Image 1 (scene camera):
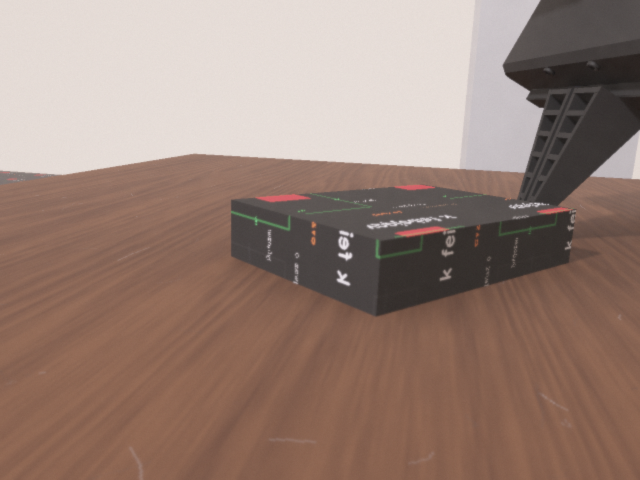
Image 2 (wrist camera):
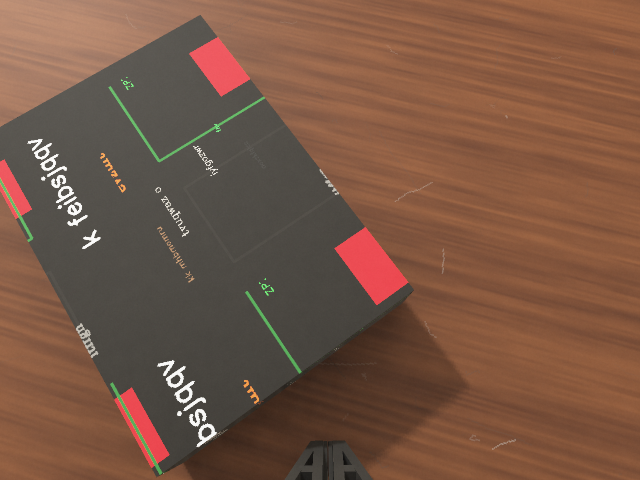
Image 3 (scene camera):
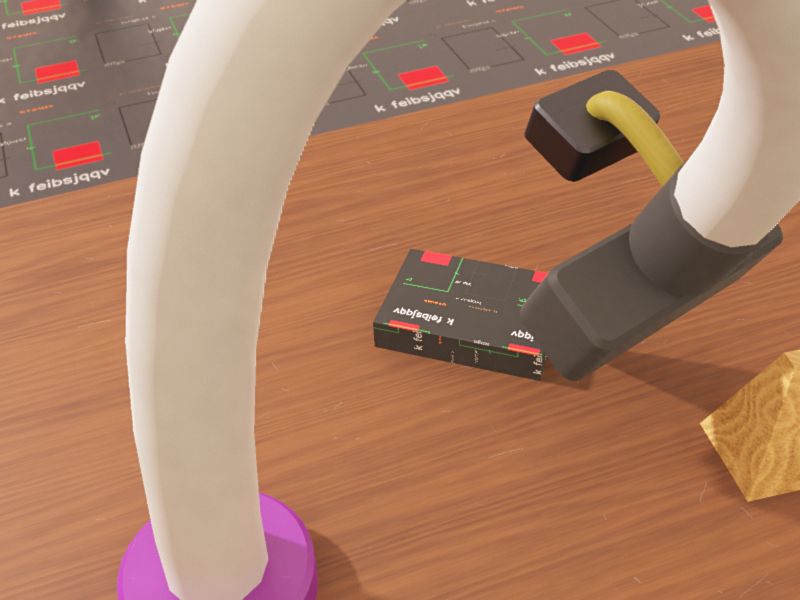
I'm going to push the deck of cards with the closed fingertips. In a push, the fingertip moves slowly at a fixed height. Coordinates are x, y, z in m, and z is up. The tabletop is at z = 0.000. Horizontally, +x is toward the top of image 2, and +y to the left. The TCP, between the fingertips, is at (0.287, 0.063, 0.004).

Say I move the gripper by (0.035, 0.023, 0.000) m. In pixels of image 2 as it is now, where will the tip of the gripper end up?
(242, 306)

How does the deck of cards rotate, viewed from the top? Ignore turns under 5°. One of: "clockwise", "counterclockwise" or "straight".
straight

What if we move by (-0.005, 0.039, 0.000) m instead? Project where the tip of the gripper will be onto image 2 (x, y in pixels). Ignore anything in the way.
(168, 469)
